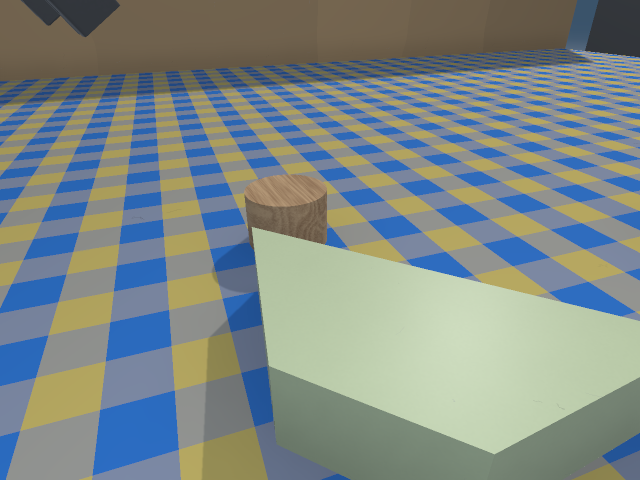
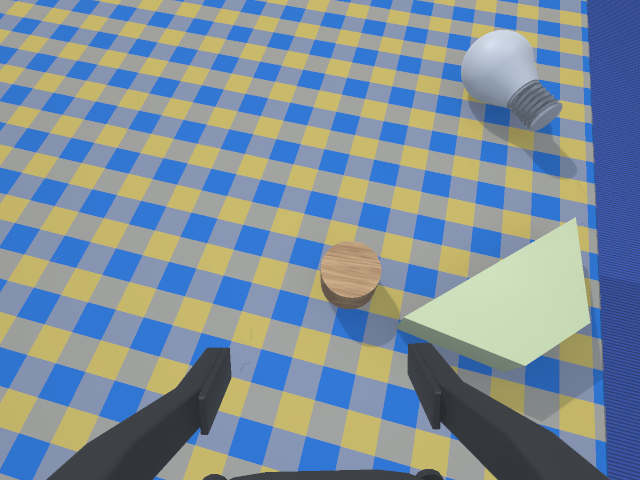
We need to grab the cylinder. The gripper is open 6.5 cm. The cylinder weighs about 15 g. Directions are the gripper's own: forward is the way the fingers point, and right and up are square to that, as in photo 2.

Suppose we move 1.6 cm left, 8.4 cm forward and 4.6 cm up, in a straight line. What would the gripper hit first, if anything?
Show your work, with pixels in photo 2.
Path of the gripper's tip: [319, 360] to [287, 213]
Height above the table: 9.3 cm to 5.0 cm
Nothing is in the way.
Answer: Nothing
